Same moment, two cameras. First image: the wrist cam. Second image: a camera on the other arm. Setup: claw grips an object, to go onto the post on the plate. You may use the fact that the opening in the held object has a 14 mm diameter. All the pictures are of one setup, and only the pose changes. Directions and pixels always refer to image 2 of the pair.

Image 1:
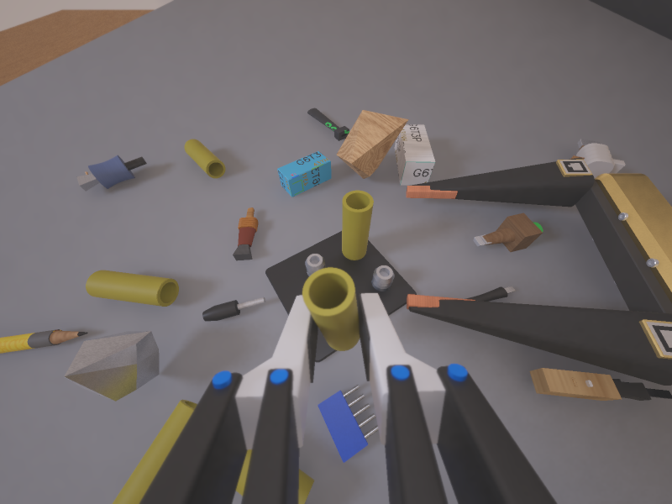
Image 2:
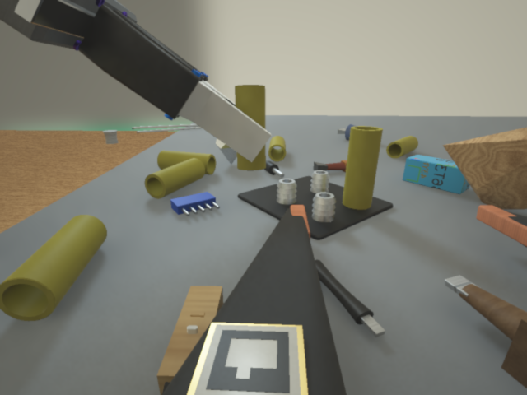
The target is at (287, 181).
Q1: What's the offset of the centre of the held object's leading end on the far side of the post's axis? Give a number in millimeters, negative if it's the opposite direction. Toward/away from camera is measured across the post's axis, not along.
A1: -2.6
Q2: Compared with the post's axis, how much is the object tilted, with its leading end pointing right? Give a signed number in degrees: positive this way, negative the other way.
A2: 1
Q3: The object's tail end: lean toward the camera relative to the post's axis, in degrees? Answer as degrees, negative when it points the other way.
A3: -6
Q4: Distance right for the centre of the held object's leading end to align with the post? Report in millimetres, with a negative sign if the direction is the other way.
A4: 23.5
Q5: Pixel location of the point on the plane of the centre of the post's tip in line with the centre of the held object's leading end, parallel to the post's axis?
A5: (251, 181)
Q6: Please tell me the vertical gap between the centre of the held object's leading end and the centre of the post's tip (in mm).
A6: 9.5 mm

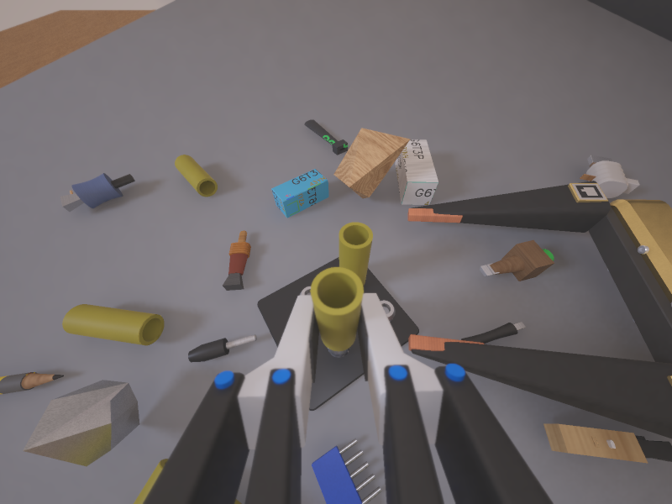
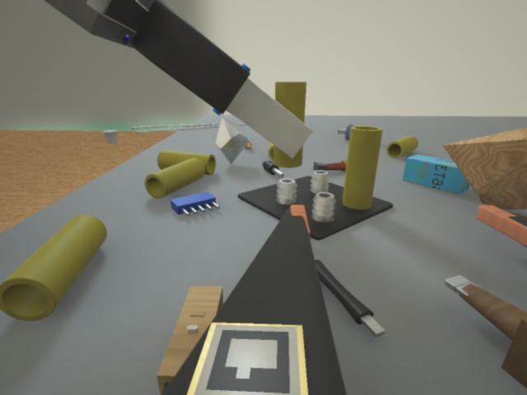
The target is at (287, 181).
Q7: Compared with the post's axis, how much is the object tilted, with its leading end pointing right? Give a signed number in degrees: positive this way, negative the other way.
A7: 0
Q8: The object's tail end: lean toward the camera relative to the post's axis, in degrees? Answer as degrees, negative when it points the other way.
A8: 0
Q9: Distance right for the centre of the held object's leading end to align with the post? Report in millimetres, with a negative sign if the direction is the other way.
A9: -0.1
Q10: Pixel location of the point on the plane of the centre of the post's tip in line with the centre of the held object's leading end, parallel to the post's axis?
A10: (287, 181)
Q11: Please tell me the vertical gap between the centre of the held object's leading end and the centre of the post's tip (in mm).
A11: 11.7 mm
